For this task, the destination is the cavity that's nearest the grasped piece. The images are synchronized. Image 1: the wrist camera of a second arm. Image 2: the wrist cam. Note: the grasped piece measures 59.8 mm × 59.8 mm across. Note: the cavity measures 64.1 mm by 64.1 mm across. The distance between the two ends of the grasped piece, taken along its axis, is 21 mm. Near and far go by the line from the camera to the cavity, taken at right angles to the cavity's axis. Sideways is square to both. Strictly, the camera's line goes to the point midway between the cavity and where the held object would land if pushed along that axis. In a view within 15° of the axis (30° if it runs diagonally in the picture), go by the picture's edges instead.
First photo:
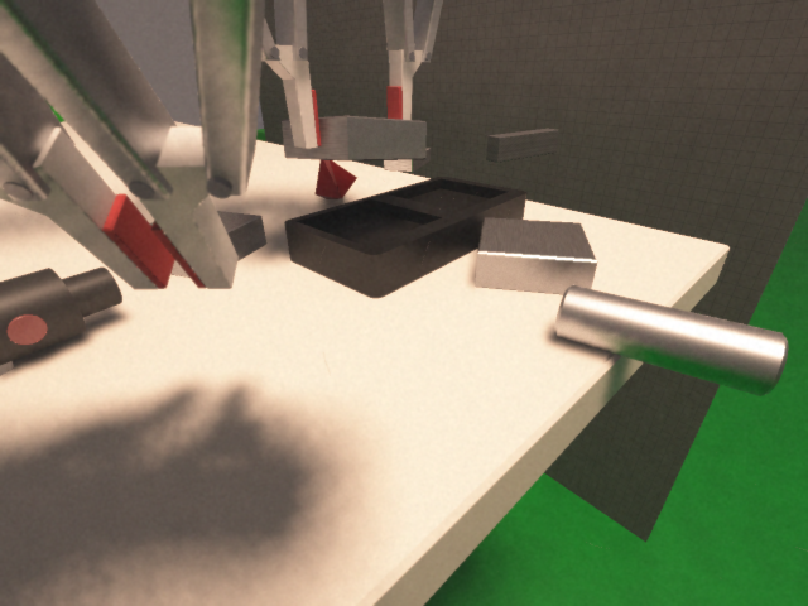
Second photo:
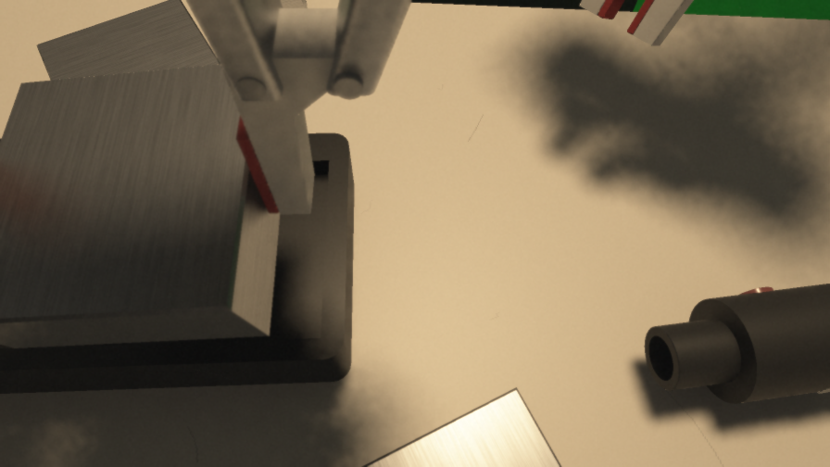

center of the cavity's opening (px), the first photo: (369, 219)
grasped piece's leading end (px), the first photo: (355, 158)
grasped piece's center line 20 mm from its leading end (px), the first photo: (354, 122)
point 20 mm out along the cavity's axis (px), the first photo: (367, 186)
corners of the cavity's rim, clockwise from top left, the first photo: (295, 221), (371, 199), (442, 217), (367, 246)
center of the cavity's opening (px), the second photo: (223, 243)
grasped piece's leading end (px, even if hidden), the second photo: (163, 222)
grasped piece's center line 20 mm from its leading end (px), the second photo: (114, 183)
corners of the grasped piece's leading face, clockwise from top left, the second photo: (80, 134), (287, 116), (267, 333), (21, 345)
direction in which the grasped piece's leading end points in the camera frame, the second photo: [0.10, 0.41, 0.91]
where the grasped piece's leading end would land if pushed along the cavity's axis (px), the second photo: (207, 280)
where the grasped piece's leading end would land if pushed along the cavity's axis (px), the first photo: (359, 214)
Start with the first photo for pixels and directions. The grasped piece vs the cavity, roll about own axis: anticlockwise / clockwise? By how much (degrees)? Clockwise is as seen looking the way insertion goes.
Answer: clockwise, 1°
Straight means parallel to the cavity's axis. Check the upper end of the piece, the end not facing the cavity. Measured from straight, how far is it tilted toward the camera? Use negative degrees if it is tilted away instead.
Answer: -9°
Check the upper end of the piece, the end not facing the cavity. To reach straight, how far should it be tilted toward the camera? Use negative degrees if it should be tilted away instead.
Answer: 9°
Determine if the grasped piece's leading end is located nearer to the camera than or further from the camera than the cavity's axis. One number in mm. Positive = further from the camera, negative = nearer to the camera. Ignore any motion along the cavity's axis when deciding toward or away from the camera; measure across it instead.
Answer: +12
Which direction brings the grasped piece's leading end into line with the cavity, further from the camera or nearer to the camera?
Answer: nearer
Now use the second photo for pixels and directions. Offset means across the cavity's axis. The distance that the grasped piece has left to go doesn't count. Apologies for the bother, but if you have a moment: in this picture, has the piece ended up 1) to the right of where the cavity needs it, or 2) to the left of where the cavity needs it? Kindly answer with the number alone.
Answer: 2
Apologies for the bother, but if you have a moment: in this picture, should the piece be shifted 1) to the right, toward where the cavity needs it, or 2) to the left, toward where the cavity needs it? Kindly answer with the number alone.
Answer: 1
